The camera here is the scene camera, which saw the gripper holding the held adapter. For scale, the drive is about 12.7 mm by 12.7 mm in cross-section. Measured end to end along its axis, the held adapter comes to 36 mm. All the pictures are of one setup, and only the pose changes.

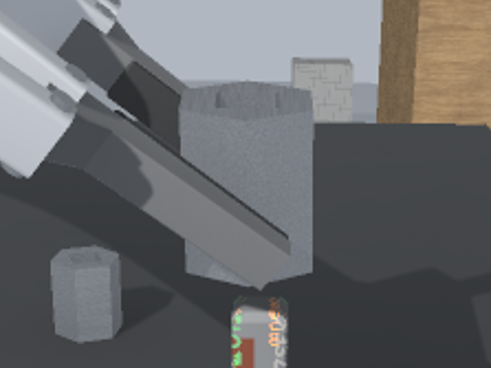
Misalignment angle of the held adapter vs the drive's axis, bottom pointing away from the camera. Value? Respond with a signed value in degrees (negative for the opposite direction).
2
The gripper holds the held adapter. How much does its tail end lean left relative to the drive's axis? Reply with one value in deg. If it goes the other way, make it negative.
1
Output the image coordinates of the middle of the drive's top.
[260, 304]

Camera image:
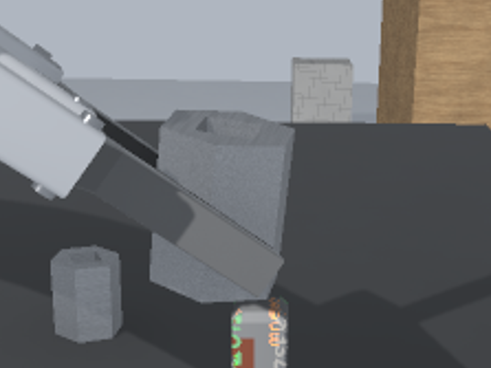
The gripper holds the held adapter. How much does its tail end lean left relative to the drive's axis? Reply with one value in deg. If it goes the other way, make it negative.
-6
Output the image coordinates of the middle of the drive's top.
[260, 304]

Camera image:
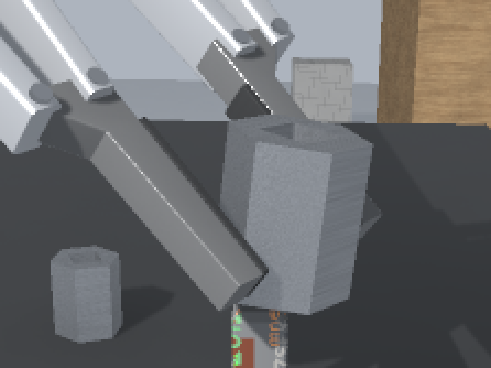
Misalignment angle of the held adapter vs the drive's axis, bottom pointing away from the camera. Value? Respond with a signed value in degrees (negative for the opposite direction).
-1
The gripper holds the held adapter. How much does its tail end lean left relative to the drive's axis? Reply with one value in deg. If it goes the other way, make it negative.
-6
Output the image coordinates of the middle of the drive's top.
[260, 304]

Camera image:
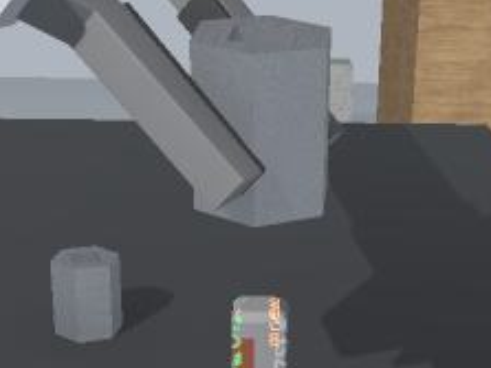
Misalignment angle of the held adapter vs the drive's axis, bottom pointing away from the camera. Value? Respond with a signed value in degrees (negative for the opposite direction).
4
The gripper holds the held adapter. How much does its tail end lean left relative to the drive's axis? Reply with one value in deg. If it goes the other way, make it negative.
0
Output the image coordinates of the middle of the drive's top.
[260, 304]

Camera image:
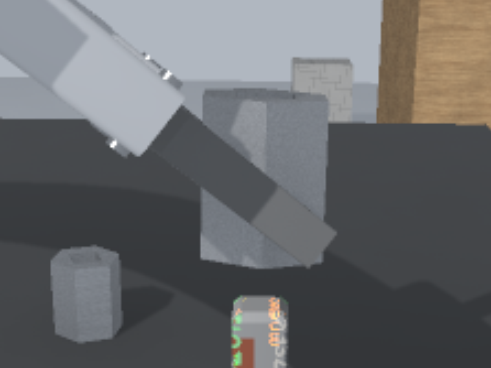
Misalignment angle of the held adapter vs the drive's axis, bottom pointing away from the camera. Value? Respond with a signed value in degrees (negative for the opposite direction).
-8
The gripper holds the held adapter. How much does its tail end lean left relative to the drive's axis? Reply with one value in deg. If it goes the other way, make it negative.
-1
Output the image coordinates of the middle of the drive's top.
[260, 304]

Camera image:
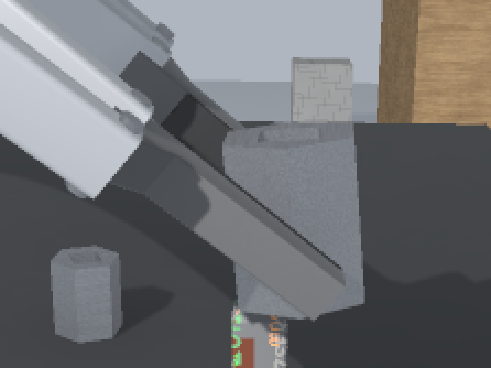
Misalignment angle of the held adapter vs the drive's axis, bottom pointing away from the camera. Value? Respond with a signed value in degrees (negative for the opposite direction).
-4
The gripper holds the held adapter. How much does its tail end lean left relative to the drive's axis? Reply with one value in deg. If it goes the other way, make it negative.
6
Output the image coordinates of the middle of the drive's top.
[260, 304]

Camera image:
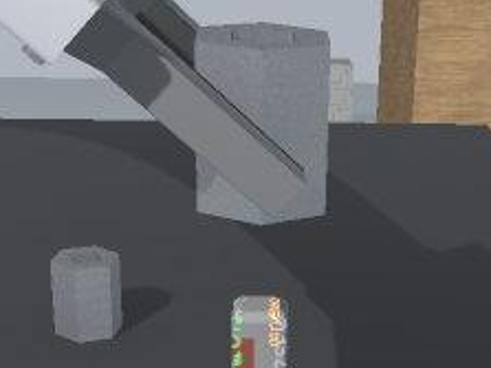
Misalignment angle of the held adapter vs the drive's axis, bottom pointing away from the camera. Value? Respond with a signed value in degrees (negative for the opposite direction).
0
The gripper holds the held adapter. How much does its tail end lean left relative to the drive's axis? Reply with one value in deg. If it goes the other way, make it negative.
0
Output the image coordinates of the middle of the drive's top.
[260, 304]

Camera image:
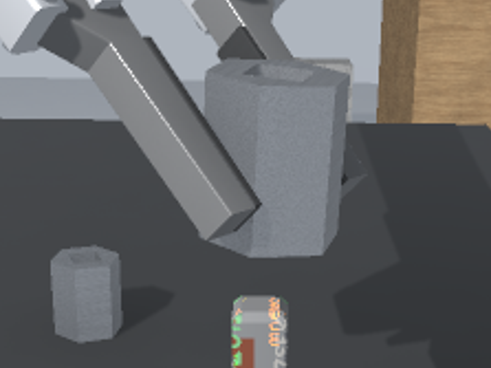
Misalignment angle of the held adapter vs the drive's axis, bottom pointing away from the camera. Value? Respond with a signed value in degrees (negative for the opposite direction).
-1
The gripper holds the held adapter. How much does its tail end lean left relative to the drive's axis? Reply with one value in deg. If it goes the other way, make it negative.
-3
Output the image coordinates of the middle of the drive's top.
[260, 304]
